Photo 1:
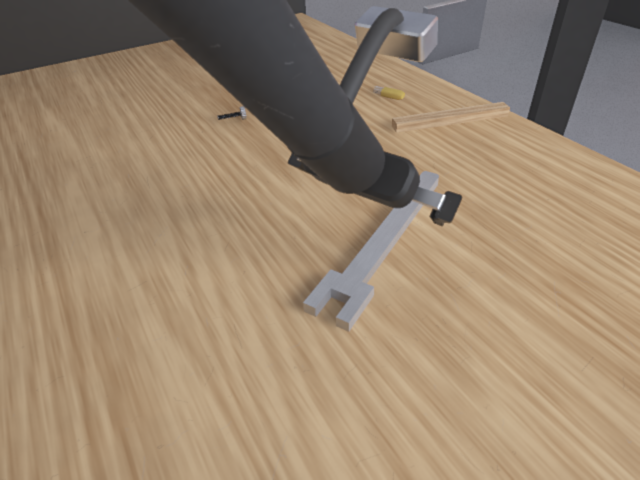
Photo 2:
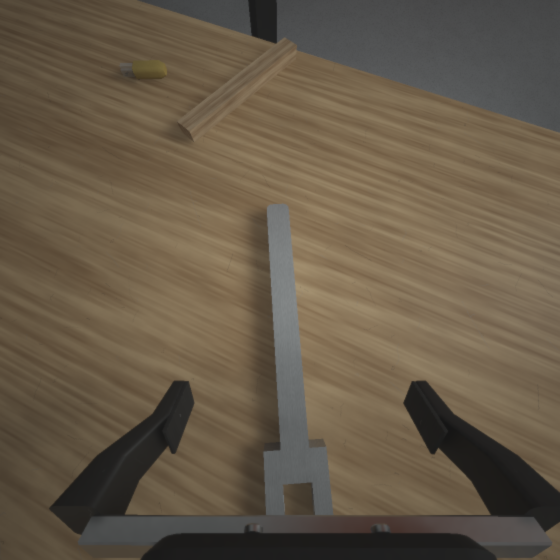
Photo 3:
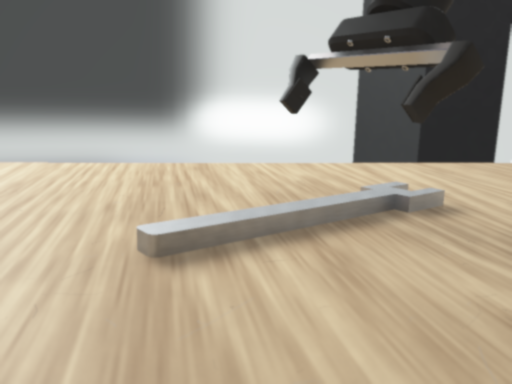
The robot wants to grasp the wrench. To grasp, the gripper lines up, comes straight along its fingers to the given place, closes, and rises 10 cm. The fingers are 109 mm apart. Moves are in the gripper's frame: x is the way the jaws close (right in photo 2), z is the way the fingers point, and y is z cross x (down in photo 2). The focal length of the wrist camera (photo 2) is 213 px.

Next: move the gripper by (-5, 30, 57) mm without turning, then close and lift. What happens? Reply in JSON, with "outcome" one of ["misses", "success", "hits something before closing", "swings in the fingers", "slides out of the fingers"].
{"outcome": "success"}
